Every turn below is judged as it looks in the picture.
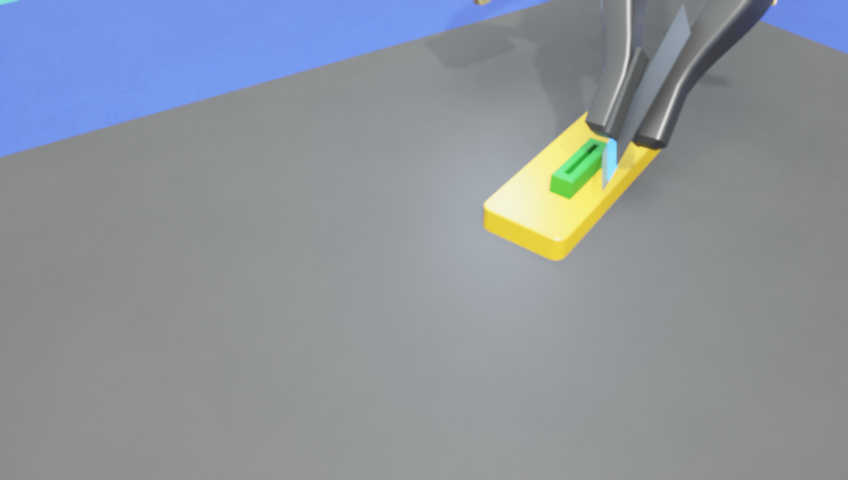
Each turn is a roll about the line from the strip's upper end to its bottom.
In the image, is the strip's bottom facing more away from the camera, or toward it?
Away

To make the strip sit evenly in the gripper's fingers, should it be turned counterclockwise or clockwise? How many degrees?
28 degrees clockwise
